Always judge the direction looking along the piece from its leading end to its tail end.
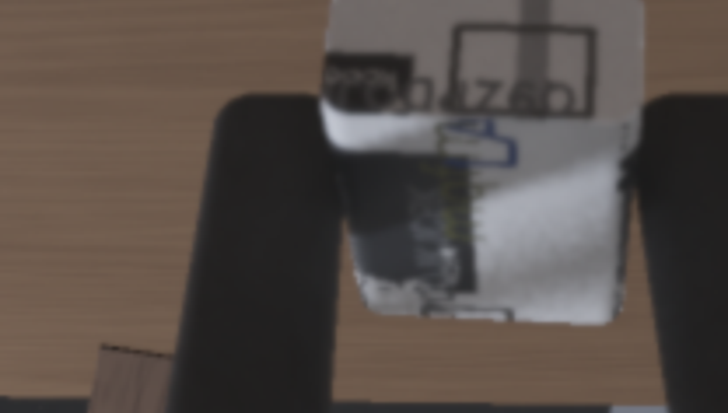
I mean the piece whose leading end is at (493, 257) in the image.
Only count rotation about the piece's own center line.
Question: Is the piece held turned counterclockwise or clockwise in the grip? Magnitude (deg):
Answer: Counterclockwise, 4.3°
